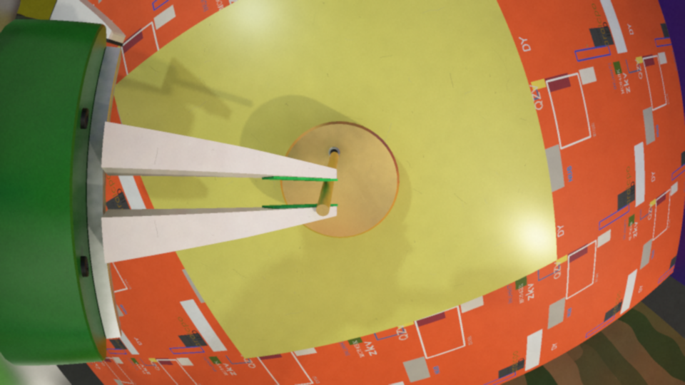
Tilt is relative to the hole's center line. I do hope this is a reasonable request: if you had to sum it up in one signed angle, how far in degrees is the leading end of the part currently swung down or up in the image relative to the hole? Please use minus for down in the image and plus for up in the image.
+10°

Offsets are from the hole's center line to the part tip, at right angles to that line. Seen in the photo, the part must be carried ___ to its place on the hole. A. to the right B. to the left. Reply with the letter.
B
